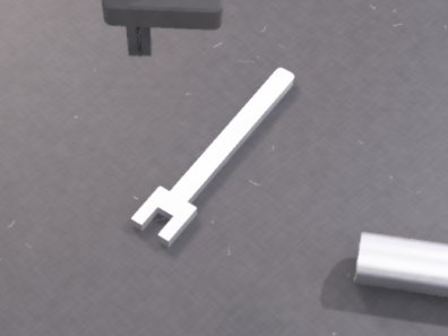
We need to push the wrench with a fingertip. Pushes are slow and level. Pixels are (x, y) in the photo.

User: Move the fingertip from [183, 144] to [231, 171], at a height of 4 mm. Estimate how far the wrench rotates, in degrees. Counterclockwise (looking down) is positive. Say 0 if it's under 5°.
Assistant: 20
